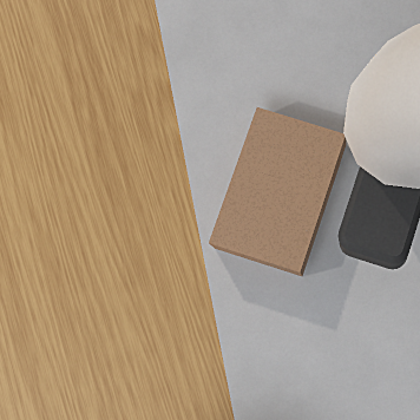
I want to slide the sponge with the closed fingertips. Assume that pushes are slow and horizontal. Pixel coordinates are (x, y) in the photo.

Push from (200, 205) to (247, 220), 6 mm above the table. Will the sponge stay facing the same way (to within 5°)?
No
